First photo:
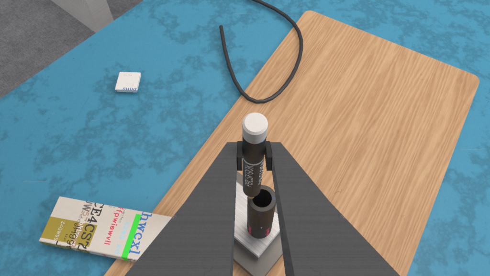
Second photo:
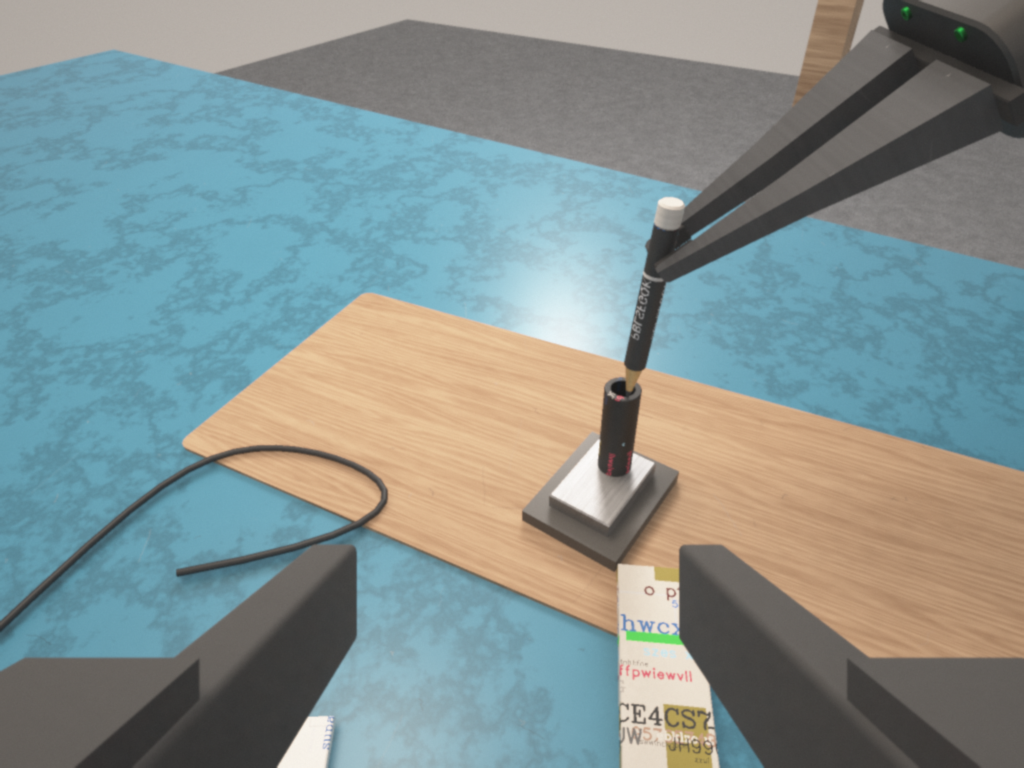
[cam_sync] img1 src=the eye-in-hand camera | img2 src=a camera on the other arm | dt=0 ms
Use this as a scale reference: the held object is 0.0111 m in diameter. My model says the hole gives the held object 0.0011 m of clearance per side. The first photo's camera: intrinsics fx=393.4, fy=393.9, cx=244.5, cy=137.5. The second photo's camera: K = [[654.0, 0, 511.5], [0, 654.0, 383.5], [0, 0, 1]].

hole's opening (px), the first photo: [262, 198]
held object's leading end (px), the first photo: [251, 199]
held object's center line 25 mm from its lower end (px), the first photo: [251, 186]
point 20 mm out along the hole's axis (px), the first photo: [263, 185]
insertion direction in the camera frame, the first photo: [0.00, 0.52, 0.85]
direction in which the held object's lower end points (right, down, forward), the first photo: [0.00, 0.45, 0.90]
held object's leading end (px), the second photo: [627, 397]
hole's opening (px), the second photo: [623, 388]
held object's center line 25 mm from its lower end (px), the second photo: [636, 358]
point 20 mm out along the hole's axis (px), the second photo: [626, 358]
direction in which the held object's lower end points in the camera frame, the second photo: [-0.06, 0.77, 0.64]
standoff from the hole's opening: 0.2 mm
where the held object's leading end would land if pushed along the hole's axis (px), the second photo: [627, 397]
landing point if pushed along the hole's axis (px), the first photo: [251, 199]

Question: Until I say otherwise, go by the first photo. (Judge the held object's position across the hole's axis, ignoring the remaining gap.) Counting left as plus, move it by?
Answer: -7.2 mm

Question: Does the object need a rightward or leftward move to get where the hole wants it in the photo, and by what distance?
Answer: Rightward, 7.2 mm

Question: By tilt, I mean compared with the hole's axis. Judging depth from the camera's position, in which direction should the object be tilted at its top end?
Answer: Away from the camera's position

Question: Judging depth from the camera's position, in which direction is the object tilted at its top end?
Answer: Toward the camera's position

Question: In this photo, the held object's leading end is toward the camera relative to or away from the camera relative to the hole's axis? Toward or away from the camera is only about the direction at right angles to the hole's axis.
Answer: toward

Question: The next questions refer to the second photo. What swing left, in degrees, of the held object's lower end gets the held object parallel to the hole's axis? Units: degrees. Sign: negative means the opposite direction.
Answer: -5

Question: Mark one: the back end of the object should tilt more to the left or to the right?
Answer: left

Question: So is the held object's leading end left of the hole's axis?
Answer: no
